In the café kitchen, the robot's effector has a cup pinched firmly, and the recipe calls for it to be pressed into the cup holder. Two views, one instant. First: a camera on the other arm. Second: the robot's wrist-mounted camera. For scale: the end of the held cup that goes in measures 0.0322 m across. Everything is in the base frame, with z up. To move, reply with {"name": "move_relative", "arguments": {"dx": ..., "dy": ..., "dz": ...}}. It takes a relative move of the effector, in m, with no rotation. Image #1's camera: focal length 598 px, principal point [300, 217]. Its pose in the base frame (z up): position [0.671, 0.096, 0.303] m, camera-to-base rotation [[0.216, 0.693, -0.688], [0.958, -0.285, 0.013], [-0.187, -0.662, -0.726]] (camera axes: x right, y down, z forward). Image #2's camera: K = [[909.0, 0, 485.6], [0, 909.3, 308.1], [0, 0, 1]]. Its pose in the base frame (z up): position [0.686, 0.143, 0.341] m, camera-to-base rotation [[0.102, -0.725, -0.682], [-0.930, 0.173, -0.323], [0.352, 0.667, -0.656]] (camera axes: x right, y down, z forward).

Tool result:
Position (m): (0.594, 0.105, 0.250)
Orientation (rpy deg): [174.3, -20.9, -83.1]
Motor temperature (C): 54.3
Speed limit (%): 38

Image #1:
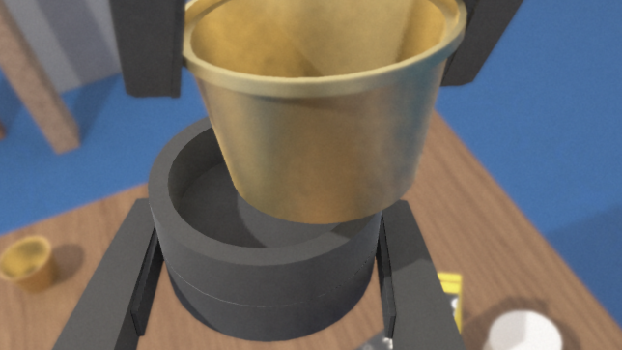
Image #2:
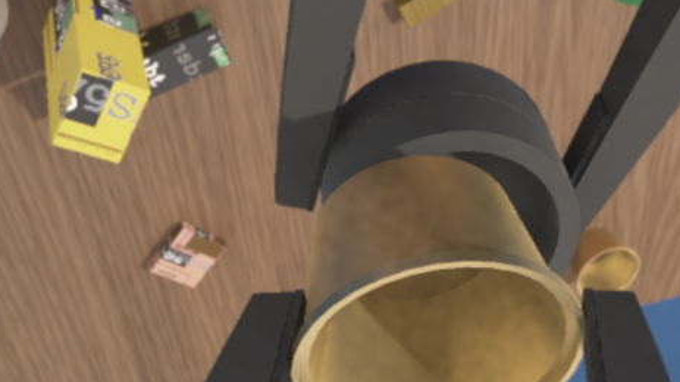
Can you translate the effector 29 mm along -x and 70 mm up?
{"name": "move_relative", "arguments": {"dx": -0.029, "dy": 0.000, "dz": 0.070}}
